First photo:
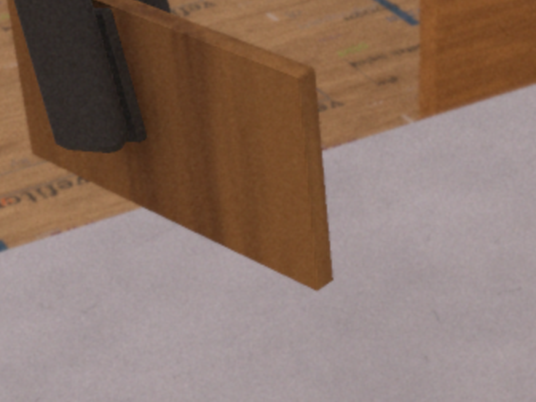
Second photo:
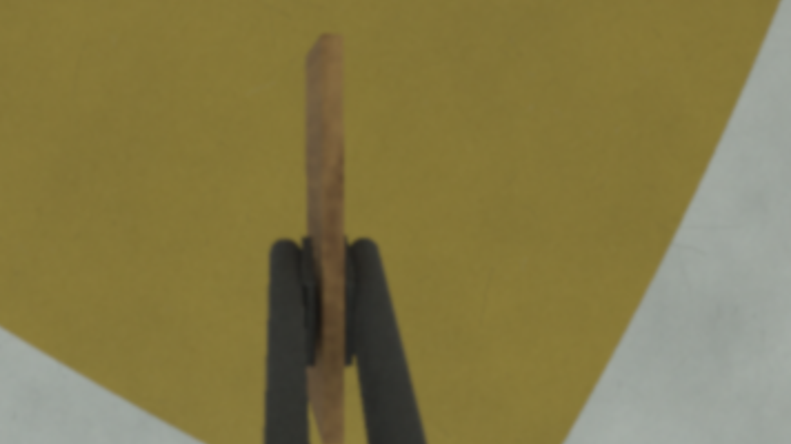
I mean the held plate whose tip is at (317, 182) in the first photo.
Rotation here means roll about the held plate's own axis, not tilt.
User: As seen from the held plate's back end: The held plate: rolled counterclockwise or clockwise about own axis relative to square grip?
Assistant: Clockwise
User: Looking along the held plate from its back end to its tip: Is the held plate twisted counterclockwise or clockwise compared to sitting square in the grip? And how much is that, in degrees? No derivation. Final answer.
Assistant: Clockwise, 2.8°
